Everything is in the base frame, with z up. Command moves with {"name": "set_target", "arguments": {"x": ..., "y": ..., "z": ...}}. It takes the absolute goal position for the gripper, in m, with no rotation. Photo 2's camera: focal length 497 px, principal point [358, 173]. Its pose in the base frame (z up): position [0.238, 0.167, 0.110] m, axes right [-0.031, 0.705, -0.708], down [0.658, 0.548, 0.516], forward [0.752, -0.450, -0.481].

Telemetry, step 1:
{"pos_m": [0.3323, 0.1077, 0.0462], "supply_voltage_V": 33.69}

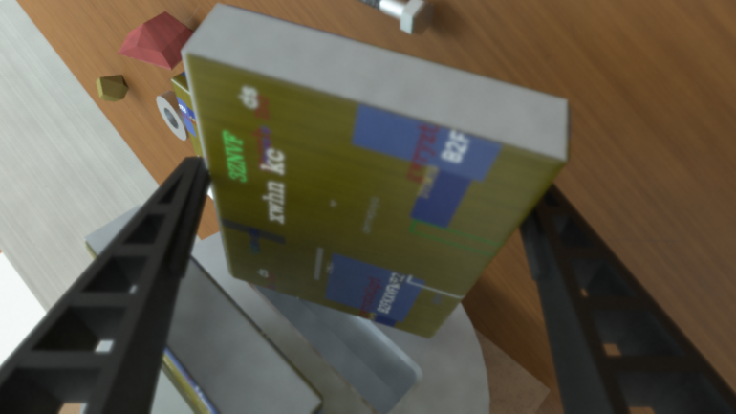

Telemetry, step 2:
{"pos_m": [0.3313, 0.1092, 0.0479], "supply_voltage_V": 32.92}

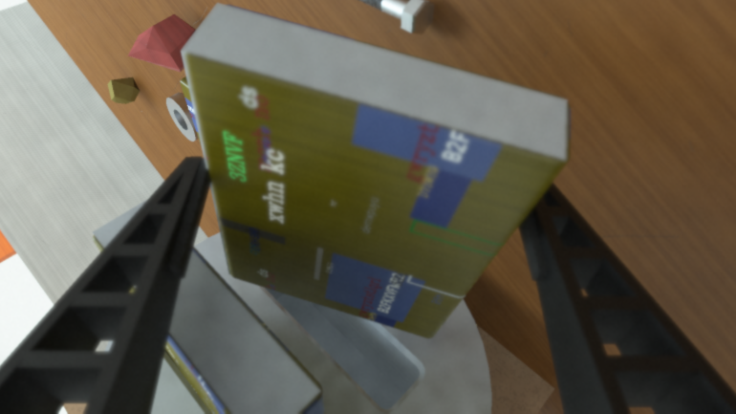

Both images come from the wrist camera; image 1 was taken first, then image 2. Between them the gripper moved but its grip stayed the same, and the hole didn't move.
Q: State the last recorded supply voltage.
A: 32.92 V
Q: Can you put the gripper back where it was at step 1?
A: {"name": "set_target", "arguments": {"x": 0.3323, "y": 0.1077, "z": 0.0462}}
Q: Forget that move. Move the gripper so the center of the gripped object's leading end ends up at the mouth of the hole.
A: {"name": "set_target", "arguments": {"x": 0.3469, "y": 0.1105, "z": 0.0528}}
